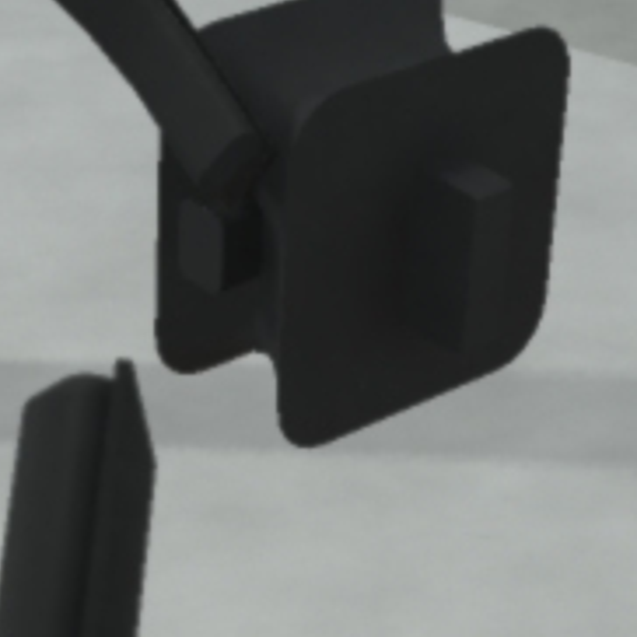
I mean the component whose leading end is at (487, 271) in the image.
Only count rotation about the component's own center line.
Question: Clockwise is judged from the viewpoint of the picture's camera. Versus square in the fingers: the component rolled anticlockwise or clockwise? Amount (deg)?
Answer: anticlockwise, 29°
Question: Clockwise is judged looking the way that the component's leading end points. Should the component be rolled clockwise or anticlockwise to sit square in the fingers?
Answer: anticlockwise
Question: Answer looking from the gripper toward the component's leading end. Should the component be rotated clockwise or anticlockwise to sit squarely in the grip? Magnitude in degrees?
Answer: anticlockwise, 29°
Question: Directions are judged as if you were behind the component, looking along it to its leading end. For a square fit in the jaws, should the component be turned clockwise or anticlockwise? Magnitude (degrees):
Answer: anticlockwise, 29°
